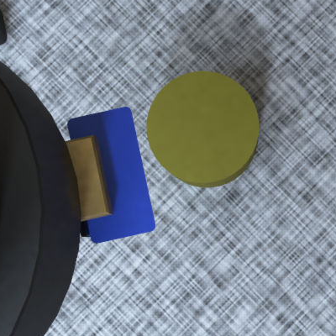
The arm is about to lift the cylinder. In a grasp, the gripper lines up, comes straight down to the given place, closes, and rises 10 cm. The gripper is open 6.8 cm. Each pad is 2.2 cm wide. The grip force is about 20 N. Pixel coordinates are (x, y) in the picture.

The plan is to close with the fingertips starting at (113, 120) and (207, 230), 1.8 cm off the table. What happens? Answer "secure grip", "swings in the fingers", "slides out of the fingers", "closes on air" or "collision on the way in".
slides out of the fingers
